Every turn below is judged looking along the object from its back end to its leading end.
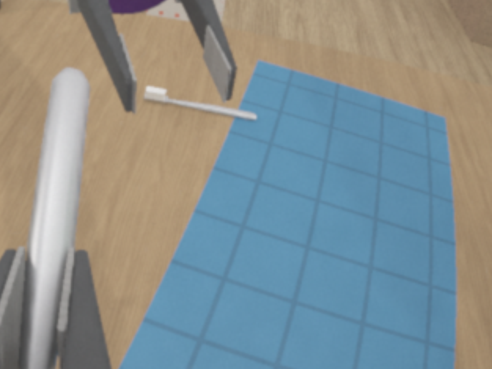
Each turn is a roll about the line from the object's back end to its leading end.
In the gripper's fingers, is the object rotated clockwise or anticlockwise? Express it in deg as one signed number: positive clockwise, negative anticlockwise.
18
